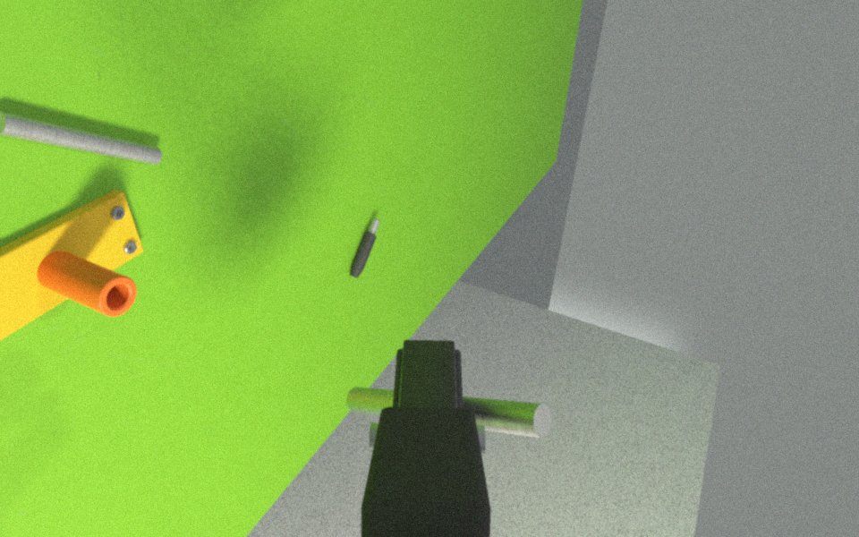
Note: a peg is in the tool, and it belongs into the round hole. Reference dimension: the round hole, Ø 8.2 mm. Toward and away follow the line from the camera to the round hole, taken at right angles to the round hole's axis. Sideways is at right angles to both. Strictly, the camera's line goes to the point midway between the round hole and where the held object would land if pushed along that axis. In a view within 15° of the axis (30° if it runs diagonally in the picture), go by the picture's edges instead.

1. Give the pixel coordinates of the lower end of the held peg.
(356, 399)
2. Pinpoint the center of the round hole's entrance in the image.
(119, 296)
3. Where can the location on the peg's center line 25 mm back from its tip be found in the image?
(427, 407)
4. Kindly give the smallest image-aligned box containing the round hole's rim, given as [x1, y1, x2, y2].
[107, 284, 130, 309]
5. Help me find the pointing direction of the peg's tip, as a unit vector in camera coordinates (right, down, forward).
[-0.74, 0.07, 0.67]
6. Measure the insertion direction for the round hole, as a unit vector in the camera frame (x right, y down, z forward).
[-0.89, -0.29, 0.36]
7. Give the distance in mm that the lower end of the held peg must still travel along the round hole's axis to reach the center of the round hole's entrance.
90.4 mm
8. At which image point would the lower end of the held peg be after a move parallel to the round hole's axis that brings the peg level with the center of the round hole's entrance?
(114, 295)
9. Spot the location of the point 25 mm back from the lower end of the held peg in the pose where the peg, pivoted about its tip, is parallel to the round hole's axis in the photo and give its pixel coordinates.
(442, 436)
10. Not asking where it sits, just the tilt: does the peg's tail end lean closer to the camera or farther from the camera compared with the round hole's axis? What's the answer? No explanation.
Closer
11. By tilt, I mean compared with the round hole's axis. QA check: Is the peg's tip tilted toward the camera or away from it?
The tip is tilted 27° away from the camera.
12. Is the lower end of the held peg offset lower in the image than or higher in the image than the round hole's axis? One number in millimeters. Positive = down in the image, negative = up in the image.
0.0
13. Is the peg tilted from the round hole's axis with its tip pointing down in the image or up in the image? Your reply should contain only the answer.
Down
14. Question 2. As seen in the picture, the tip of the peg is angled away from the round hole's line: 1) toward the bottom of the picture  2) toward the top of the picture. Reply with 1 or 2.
1
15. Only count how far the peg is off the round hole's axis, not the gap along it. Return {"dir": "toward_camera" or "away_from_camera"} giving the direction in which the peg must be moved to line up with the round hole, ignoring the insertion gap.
{"dir": "away_from_camera"}
